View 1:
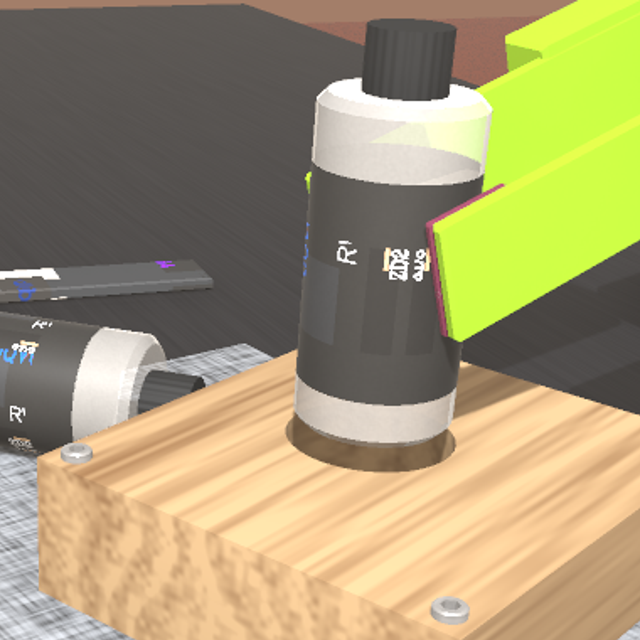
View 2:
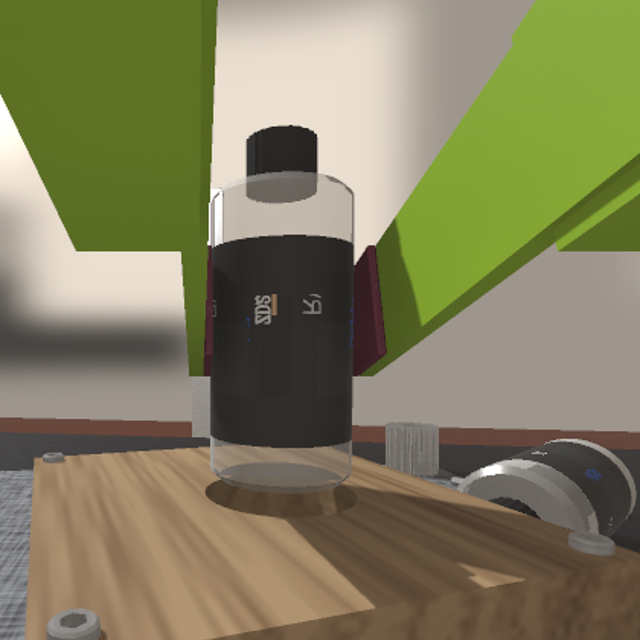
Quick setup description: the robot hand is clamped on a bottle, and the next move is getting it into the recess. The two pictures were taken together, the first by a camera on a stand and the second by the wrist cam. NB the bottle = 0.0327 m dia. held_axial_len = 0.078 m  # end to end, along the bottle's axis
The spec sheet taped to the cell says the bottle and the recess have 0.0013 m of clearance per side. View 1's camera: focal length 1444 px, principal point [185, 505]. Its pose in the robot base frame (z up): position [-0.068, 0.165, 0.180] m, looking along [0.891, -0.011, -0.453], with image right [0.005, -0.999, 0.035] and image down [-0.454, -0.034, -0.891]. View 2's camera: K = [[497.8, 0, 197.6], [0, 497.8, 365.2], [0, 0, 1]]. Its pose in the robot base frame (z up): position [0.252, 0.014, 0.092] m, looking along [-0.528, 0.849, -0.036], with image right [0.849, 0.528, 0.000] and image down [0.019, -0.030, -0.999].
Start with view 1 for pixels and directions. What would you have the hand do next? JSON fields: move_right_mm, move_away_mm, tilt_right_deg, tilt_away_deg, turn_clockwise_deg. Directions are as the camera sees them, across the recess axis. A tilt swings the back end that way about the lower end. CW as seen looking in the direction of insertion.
{"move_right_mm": 0.1, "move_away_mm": 0.1, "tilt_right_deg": 0, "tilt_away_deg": 0, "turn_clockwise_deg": 0}
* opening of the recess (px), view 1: [370, 435]
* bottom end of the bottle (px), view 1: [371, 418]
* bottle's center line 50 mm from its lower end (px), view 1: [396, 178]
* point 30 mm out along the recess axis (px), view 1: [384, 297]
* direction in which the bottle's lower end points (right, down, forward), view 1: [-0.04, 0.89, 0.45]
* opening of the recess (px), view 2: [279, 492]
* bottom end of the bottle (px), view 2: [279, 475]
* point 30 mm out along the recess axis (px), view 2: [280, 365]
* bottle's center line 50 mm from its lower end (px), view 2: [280, 263]
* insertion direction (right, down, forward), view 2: [0.00, 1.00, 0.04]
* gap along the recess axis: 3.9 mm
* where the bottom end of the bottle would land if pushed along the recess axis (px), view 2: [279, 492]
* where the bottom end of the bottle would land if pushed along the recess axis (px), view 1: [369, 435]
